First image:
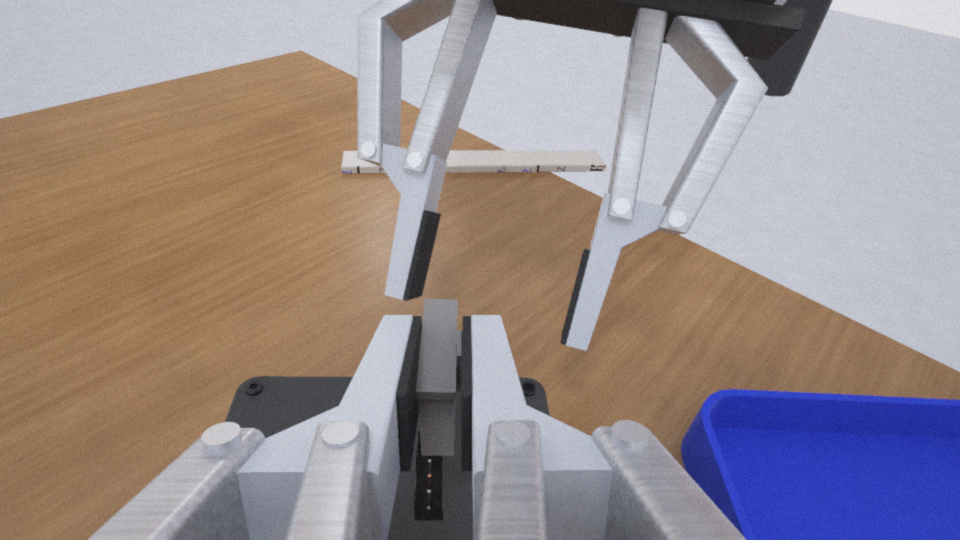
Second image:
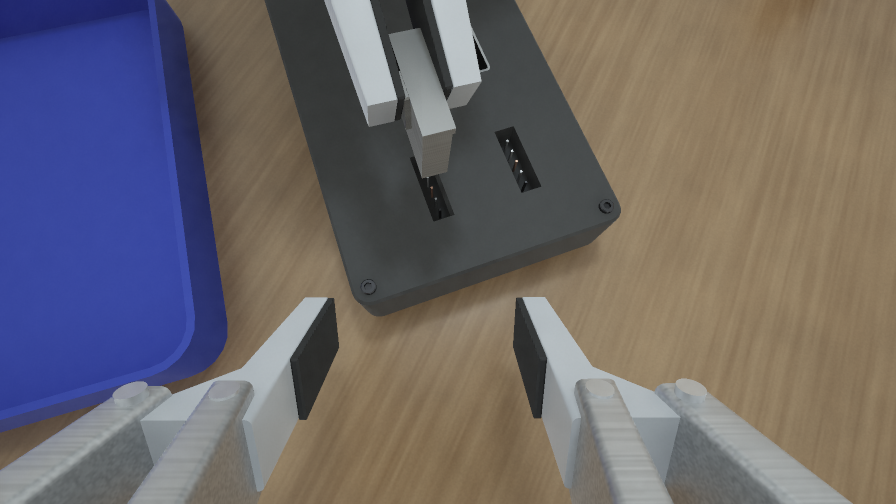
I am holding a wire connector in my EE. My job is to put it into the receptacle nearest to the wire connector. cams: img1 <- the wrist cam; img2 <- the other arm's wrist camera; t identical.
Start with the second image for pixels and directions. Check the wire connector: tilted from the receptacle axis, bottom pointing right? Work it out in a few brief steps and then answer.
Bottom at [420, 135]
20 mm back along its center line: [421, 84]
If it were straight, that would be at [416, 81]
The difference has a component of 4.3 px right
At about 4.68 px/mm, that's 4.3 / 4.68 = 0.9 mm
Its upper end leans asin(0.9 / 20) = 3° that way, so its bottom points left
=> No
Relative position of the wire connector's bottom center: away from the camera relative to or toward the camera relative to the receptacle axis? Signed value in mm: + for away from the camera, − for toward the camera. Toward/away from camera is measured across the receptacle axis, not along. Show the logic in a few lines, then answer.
The second image: bottom at [420, 135], receptacle at [431, 185]
The first image: bottom at [440, 408], receptacle at [429, 472]
Let g be the gap along the axis, d the offset away from the second image's camera, and s the offset to the right in the second image
s ≈ -2.2 mm
In the second image it looks 13.1 mm out along the axis: 0.45 g + 0.89 d + 0.02 s = 13.1
In the first image it looks 13.4 mm out along the axis: 0.47 g - 0.85 d + 0.25 s = 13.4
Solving: g = 29.5 mm, d = -0.1 mm
=> -0.1
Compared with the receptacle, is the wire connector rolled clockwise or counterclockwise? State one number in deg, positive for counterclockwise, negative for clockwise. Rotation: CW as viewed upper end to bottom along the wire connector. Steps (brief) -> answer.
Across its bottom, its midline runs from [408, 138] to [433, 132]
Matched to the receptacle, that would run from [408, 138] to [433, 131]
So it's rolled about 2° clockwise
=> -2
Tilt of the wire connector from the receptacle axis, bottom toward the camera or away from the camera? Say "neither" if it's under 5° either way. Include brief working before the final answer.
If it were straight, the wire connector would be seen about 33° from end-on
It's seen about 31° from end-on
Its upper end leans 33 - 31 = 2° toward the camera, so its bottom points away from the camera
=> neither
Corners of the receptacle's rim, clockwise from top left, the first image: [417, 431], [443, 430], [443, 520], [413, 520]
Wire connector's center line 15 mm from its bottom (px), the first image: [439, 362]
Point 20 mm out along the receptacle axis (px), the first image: [430, 430]
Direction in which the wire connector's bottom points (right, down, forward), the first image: [-0.03, 0.79, 0.61]
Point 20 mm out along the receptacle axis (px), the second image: [430, 153]
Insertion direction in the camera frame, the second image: [-0.03, 0.28, 0.96]
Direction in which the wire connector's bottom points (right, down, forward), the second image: [-0.07, 0.25, 0.97]
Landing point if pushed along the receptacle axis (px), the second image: [424, 186]
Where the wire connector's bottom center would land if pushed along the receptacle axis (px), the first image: [437, 474]
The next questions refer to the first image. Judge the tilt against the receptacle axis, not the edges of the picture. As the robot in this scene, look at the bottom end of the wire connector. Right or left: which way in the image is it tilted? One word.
right
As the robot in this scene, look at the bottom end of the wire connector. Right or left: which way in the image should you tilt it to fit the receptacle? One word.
left
